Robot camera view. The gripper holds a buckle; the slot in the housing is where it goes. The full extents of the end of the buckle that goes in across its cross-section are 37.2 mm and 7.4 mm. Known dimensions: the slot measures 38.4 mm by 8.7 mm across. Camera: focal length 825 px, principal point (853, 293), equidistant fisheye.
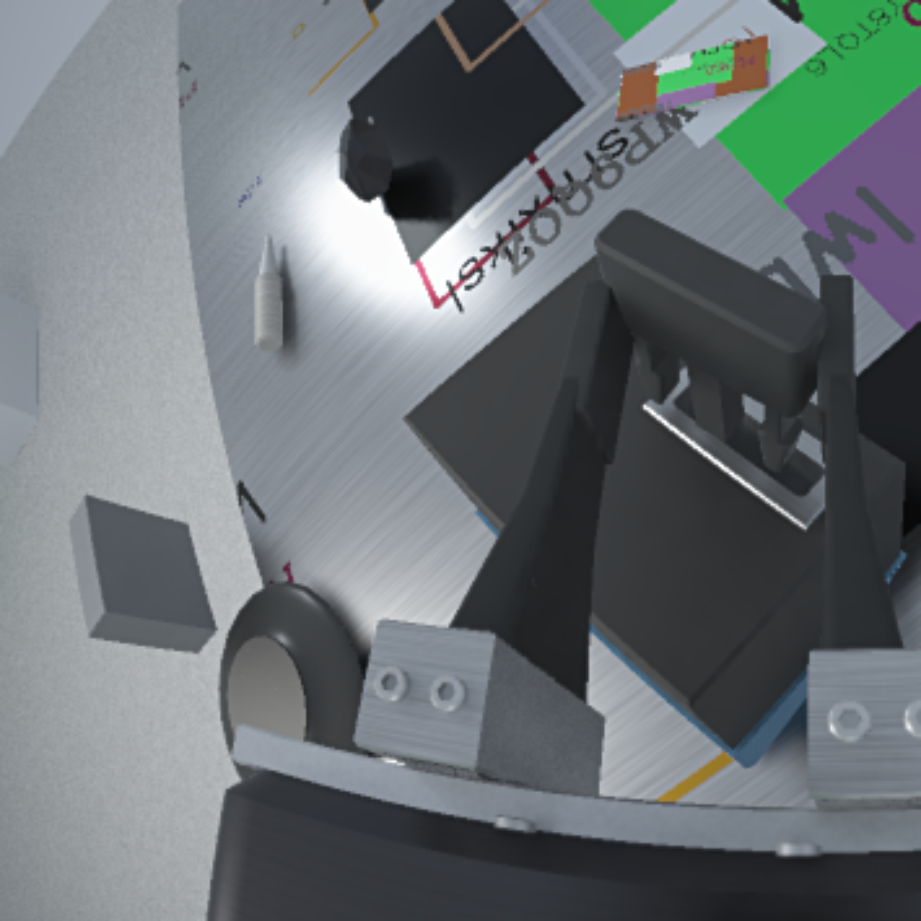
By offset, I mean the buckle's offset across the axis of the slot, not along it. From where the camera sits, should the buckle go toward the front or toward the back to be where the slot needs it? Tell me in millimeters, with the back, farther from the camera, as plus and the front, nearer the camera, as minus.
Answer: -3 mm
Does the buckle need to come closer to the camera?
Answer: Yes.
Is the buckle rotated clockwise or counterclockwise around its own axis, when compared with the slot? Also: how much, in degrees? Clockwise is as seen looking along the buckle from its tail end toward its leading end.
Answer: counterclockwise, 9°
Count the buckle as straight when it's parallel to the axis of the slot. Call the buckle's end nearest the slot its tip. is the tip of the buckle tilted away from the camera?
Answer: yes
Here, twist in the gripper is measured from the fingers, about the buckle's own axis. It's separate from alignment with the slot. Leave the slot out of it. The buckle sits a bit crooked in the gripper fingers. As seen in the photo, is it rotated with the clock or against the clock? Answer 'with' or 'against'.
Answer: with
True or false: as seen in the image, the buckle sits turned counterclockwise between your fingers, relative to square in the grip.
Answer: False
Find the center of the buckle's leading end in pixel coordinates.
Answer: (720, 422)
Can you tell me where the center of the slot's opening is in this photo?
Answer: (746, 435)
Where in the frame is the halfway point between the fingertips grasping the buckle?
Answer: (721, 309)
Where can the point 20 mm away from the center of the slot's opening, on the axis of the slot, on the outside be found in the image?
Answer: (732, 383)
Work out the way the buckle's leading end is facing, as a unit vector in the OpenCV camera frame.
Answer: [-0.09, 0.58, 0.81]
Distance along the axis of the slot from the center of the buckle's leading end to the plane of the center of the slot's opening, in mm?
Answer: 3 mm
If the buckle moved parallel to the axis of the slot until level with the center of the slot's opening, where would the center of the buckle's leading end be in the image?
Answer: (722, 428)
